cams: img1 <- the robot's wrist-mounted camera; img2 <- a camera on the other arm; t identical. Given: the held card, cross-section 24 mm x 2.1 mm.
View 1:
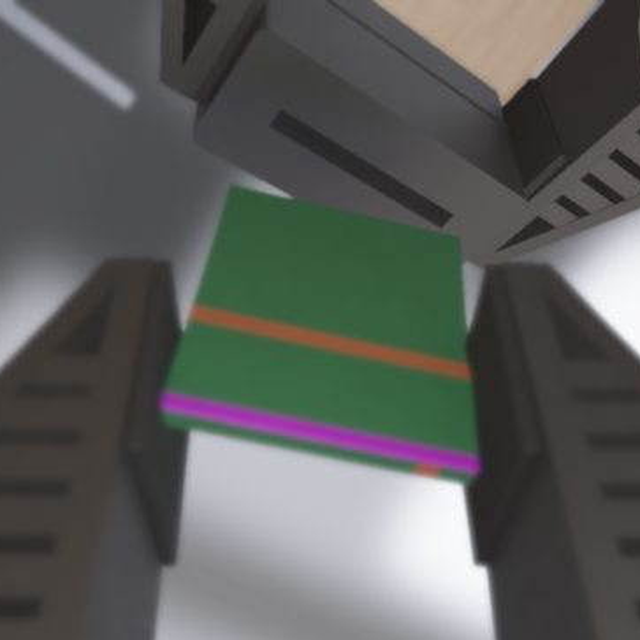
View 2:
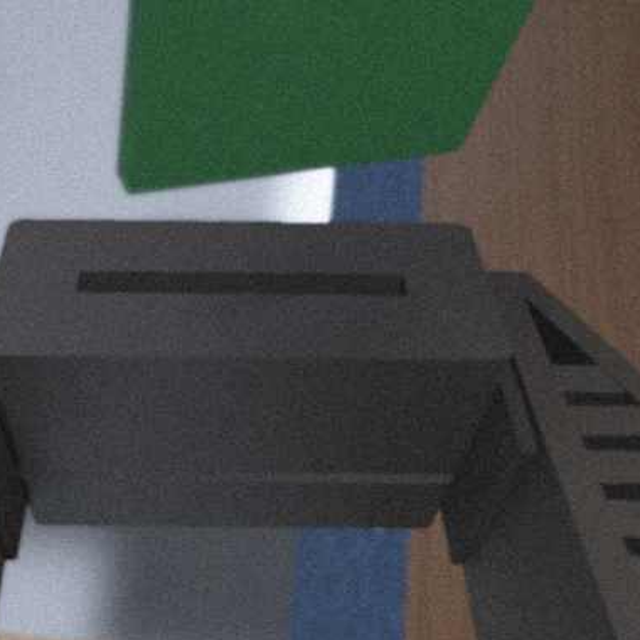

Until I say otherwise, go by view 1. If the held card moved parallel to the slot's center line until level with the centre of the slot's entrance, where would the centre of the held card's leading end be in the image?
(341, 160)
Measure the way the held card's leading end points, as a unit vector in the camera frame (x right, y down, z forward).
[0.09, -0.71, 0.69]
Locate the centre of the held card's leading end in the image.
(344, 218)
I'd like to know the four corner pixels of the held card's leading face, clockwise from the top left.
(230, 183), (460, 236), (453, 252), (228, 201)
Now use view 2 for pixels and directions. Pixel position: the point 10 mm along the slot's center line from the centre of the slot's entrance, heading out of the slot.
(248, 163)
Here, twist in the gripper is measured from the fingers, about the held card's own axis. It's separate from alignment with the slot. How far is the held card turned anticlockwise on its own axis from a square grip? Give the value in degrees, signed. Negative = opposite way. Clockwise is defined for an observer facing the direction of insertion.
-10
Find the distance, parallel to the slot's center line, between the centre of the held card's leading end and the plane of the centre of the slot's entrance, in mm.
9.9 mm
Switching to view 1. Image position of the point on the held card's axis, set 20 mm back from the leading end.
(330, 344)
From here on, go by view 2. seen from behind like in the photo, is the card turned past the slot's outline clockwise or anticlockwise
anticlockwise
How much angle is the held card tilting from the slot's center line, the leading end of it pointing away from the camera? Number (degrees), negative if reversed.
3
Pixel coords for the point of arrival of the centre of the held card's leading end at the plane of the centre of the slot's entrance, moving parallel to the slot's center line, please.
(286, 281)
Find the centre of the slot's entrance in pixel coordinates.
(241, 283)
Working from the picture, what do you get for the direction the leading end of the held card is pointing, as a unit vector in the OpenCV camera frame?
[-0.16, 0.58, 0.80]
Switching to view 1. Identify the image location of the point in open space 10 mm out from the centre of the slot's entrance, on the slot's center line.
(371, 232)
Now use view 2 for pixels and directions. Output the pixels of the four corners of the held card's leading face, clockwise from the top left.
(115, 175), (442, 135), (458, 154), (127, 198)
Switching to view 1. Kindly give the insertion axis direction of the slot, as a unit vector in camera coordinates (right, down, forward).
[-0.01, -0.81, 0.59]
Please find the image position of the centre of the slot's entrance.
(366, 173)
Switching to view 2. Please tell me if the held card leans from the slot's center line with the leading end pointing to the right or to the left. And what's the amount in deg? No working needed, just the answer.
9 degrees left
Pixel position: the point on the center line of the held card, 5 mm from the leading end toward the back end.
(322, 92)
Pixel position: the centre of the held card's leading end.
(300, 163)
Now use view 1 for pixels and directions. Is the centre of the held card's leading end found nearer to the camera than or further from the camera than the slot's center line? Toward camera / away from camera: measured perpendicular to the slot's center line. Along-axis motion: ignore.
nearer
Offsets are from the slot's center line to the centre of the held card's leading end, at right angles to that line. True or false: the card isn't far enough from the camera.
True
